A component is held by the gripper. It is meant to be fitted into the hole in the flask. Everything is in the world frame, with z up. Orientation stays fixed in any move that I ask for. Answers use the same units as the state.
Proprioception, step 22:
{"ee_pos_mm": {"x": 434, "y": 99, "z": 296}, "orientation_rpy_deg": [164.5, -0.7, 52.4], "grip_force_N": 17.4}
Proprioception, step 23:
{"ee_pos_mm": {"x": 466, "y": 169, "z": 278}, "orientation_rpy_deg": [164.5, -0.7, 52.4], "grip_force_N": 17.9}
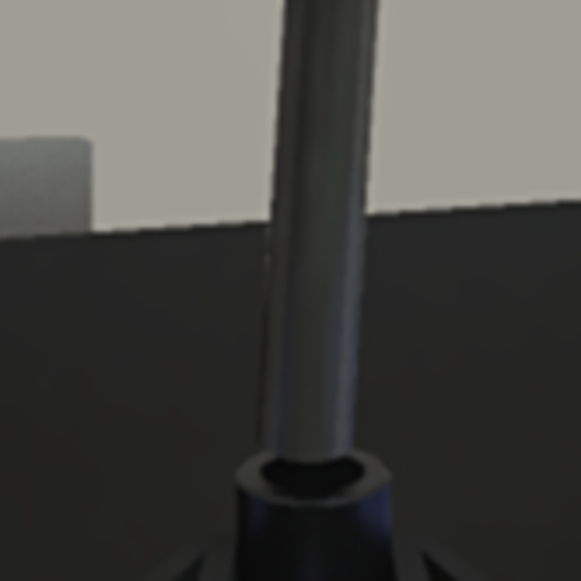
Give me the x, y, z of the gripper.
{"x": 466, "y": 169, "z": 278}

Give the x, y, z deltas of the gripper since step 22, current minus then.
{"x": 32, "y": 70, "z": -18}

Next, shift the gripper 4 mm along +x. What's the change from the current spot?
{"x": 4, "y": 0, "z": 0}
